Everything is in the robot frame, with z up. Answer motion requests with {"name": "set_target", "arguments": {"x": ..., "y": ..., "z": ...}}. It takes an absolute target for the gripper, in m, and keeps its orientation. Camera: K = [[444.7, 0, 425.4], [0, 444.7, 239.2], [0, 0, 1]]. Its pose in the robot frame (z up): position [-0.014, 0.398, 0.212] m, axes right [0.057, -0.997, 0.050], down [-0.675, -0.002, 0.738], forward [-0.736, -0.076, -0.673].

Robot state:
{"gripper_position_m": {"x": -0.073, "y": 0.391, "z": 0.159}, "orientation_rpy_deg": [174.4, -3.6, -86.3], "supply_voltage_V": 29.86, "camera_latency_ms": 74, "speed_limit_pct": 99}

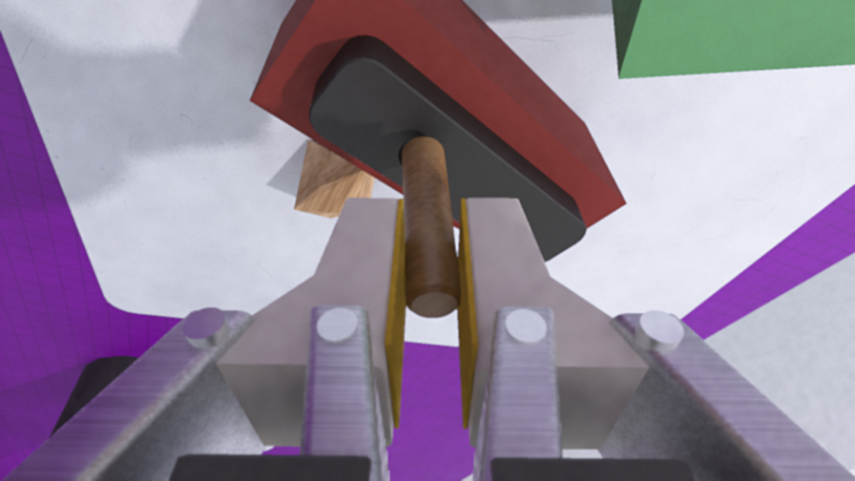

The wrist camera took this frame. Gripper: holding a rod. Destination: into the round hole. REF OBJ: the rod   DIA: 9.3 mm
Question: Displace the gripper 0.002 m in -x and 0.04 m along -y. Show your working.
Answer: Now at {"x": -0.073, "y": 0.391, "z": 0.159}
Move by {"x": -0.002, "y": -0.040, "z": 0.000}
x: -0.073 - 0.002 = -0.075
y: 0.391 - 0.040 = 0.351
z: 0.159 + 0.000 = 0.159
Answer: {"name": "set_target", "arguments": {"x": -0.075, "y": 0.351, "z": 0.159}}

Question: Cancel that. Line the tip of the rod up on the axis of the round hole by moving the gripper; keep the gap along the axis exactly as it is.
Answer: {"name": "set_target", "arguments": {"x": -0.076, "y": 0.391, "z": 0.159}}
